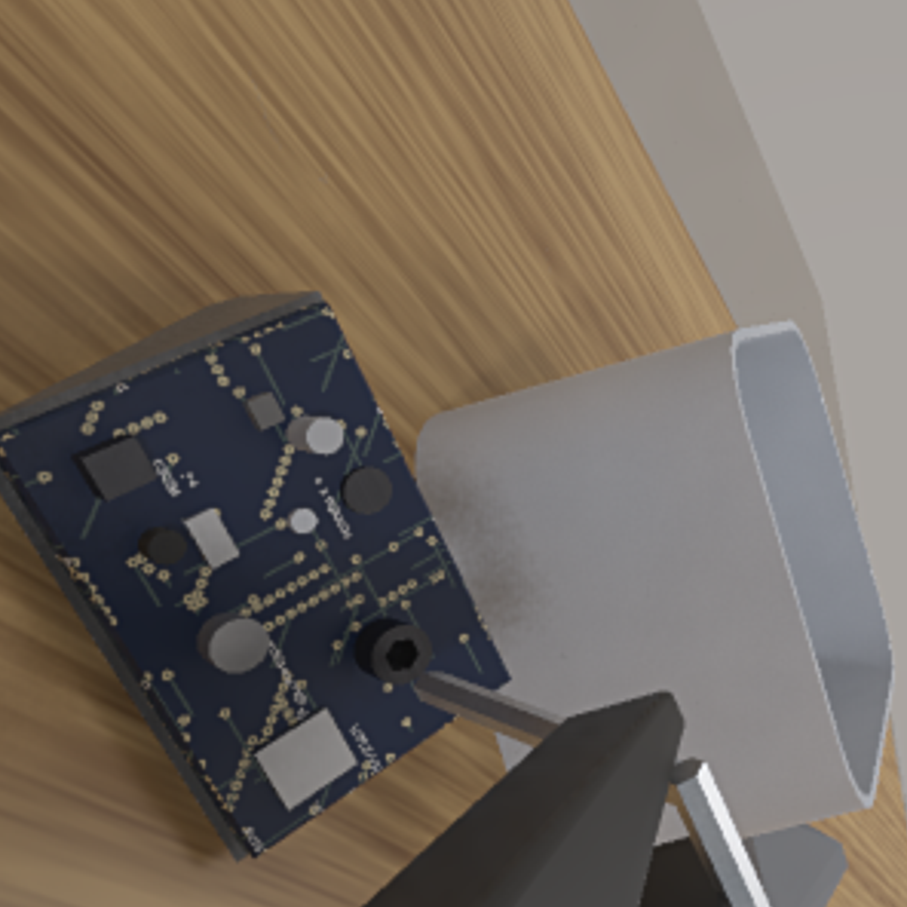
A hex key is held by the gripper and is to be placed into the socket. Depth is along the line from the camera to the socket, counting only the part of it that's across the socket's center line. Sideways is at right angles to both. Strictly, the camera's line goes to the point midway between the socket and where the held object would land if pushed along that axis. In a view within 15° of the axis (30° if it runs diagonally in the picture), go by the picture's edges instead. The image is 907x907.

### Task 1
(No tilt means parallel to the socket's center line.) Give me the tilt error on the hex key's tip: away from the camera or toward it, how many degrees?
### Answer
Away from the camera, 2°
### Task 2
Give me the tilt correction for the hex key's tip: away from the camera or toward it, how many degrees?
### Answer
Toward the camera, 2°
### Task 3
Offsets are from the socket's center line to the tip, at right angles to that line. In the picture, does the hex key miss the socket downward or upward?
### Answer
It misses downward in the picture.
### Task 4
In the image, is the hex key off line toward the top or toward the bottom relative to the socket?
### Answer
Toward the bottom
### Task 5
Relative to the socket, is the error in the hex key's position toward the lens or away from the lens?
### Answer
Away from the lens
